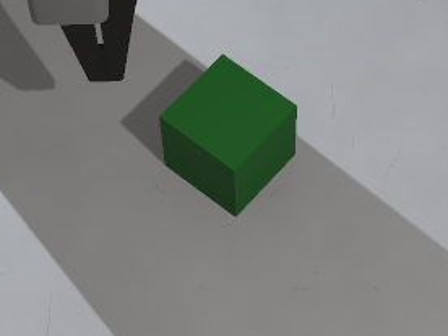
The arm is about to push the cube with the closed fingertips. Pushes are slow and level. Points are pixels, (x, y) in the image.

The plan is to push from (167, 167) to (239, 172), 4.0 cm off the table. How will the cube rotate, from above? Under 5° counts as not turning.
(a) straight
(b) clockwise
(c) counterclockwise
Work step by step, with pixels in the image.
In the image, it goes mostly right.
The center of mass is at (229, 136). Projected to the push's height, it's at (228, 120).
The push's line passes below the center of mass.
Pushing right, below the center of mass, turns it counterclockwise.
Answer: c
